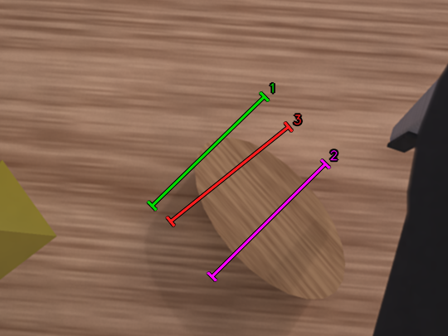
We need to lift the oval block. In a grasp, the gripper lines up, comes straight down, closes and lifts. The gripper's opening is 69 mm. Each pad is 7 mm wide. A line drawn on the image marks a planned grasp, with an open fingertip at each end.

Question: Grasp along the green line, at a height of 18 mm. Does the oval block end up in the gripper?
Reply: No
